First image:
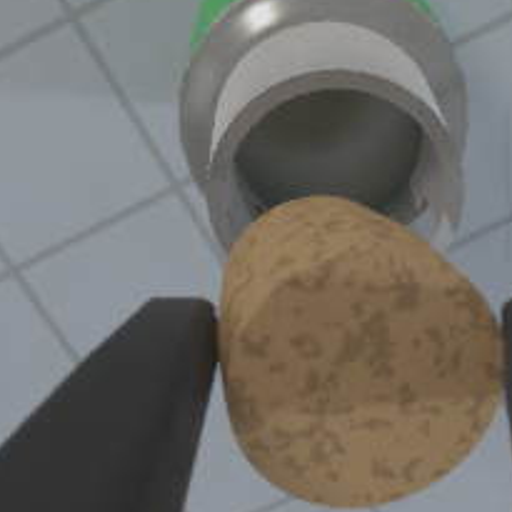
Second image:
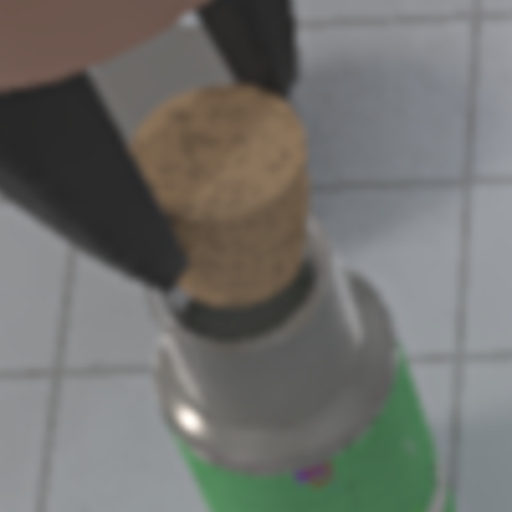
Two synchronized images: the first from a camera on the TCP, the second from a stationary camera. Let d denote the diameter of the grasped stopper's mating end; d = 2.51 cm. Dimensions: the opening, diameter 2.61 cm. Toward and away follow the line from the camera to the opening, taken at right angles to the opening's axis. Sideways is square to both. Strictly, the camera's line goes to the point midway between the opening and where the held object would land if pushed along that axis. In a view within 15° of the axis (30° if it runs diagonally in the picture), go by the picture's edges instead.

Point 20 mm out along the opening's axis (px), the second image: [213, 207]
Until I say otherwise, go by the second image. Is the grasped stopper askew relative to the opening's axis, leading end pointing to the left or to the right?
Left
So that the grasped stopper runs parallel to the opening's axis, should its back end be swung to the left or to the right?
Left
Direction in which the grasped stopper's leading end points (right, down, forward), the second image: [0.00, 0.69, 0.73]
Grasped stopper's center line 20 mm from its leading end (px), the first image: [358, 364]
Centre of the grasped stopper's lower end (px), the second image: [237, 252]
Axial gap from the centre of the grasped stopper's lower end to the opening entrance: 14.6 mm
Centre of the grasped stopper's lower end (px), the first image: [316, 286]
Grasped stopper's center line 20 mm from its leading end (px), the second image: [220, 170]
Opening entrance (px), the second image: [238, 269]
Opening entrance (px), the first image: [336, 197]
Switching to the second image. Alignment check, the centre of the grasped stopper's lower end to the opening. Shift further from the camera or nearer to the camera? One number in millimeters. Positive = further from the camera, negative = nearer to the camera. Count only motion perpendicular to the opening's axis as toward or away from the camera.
5.9
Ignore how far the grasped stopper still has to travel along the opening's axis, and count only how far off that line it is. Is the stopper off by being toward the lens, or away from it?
Toward the lens, 5.9 mm.
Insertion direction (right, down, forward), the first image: [-0.09, -0.44, 0.89]
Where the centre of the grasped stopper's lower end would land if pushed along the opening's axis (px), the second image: [255, 297]
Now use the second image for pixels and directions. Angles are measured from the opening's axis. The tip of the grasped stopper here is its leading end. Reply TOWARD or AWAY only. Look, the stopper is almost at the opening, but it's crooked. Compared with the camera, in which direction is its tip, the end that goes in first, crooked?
TOWARD
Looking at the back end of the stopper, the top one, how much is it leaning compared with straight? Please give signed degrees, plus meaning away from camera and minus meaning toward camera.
+7°
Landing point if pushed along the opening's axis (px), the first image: [311, 237]
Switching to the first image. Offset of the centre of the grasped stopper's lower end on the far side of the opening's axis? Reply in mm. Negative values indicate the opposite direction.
4.8
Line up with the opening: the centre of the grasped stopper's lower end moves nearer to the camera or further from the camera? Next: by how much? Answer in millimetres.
Nearer, 4.8 mm
